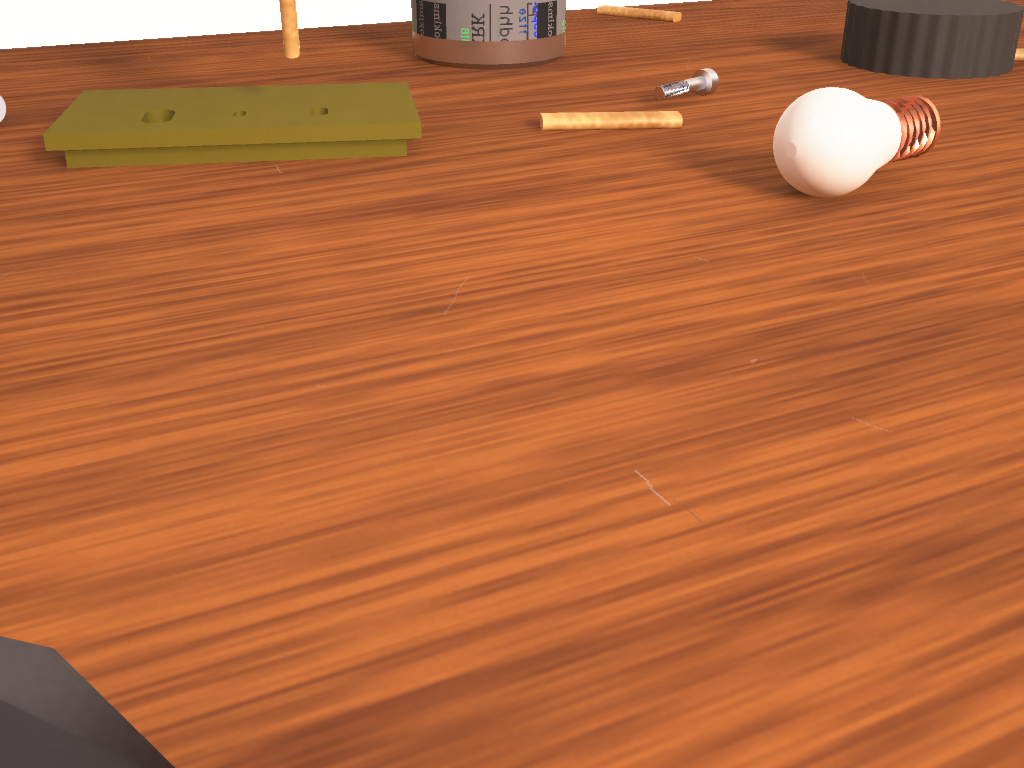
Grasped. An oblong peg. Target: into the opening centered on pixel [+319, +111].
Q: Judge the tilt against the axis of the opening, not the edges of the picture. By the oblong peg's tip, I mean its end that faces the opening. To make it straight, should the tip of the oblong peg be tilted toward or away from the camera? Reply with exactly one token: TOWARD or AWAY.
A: TOWARD

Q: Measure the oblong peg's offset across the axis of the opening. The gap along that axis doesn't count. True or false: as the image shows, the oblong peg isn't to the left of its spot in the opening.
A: False

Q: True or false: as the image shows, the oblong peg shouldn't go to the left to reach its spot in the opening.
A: True

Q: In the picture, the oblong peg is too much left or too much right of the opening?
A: Too much left

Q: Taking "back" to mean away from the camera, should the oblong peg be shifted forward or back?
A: forward

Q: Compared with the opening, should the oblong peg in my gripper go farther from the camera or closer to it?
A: It should go closer to the camera.
